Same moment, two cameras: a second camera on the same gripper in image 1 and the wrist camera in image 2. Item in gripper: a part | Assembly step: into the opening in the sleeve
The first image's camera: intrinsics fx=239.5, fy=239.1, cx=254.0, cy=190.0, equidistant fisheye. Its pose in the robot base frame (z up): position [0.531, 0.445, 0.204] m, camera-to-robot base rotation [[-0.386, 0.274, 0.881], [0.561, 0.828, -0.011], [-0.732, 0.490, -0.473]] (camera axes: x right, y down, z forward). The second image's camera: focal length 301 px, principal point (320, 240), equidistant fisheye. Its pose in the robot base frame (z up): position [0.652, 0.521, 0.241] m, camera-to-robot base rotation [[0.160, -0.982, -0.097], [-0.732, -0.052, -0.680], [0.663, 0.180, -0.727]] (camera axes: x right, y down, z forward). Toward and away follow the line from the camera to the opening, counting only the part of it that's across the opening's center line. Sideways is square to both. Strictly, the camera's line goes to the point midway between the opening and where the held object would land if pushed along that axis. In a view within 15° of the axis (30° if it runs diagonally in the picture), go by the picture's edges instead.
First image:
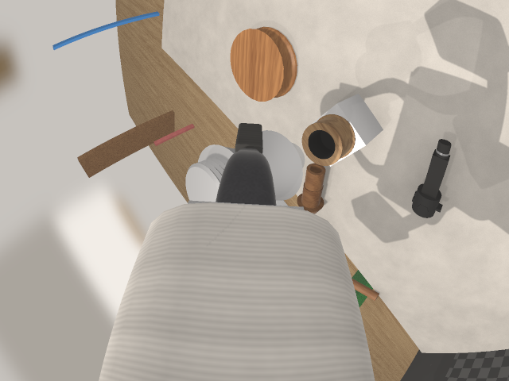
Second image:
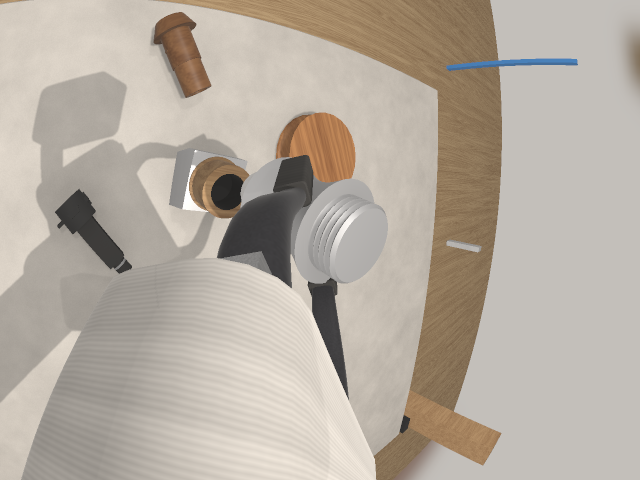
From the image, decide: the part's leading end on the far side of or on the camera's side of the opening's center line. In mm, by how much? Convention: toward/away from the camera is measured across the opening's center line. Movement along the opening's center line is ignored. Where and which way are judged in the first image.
8 mm to the far side

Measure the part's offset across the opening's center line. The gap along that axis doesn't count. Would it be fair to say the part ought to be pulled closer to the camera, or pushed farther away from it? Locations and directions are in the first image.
pulled

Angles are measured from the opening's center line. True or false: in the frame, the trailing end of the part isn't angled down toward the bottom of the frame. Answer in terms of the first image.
True
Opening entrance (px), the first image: (321, 144)
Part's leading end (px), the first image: (291, 157)
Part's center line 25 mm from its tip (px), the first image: (268, 167)
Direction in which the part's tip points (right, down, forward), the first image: [0.68, -0.34, 0.65]
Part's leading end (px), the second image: (257, 190)
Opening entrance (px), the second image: (228, 192)
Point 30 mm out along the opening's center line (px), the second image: (249, 204)
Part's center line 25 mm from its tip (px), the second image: (284, 204)
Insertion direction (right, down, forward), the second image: [-0.62, -0.36, 0.70]
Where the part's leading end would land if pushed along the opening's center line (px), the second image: (236, 180)
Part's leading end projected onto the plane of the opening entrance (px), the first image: (311, 145)
